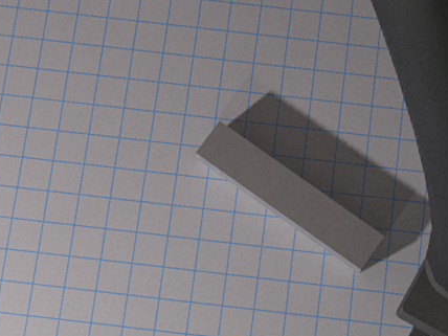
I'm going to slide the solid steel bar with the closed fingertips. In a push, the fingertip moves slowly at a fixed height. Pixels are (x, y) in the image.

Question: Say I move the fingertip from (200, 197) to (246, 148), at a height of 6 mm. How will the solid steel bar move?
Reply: It slides, and turns clockwise by about 25° (seen from above).
